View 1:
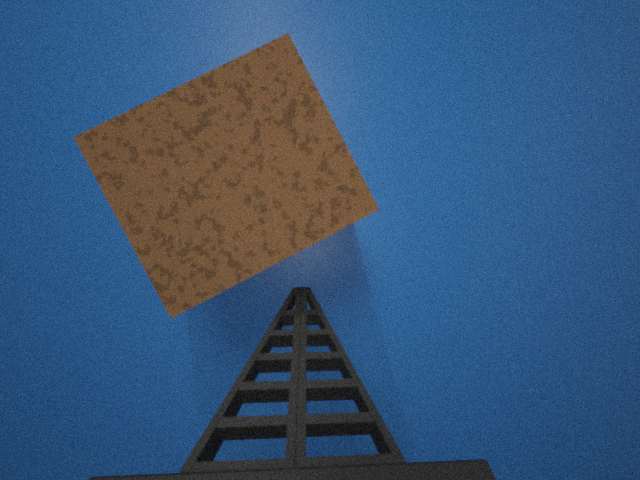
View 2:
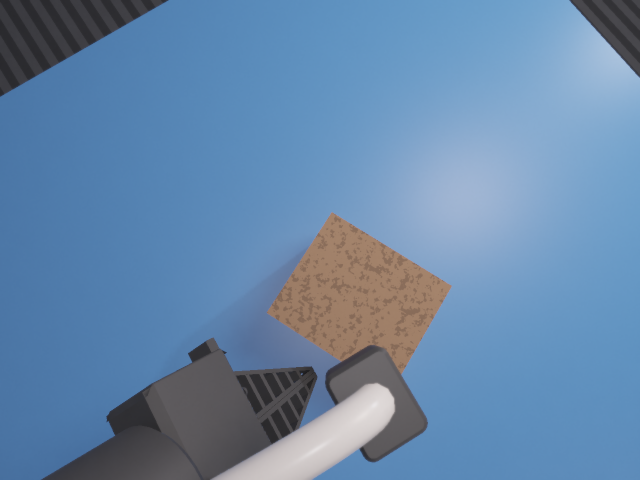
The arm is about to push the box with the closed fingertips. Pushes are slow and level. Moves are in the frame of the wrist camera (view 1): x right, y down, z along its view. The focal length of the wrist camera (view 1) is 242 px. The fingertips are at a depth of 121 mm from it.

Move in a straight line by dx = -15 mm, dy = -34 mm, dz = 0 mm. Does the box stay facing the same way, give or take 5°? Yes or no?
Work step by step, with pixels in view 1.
The push goes from (301, 291) to (270, 224).
In view 1, it goes mostly up.
The center of mass is at (249, 190).
The push's line passes through the center of mass.
Pushing up, through the center of mass, slides it with almost no turn.
Answer: Yes

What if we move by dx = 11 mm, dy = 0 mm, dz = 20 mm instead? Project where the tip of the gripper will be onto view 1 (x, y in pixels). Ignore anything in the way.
(323, 284)

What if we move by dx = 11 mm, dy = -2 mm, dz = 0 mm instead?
(323, 287)

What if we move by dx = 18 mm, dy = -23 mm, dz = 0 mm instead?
(336, 246)
